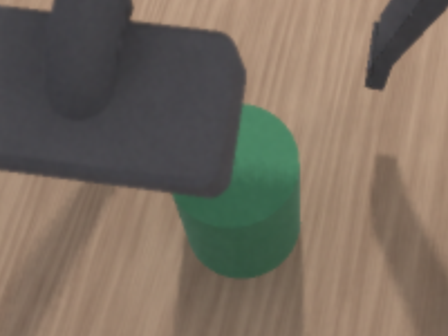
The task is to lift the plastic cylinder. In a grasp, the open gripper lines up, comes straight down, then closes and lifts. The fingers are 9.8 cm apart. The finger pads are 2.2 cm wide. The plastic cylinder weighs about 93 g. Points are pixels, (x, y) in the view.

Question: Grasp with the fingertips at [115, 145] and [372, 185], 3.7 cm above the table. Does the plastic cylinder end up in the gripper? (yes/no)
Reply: yes
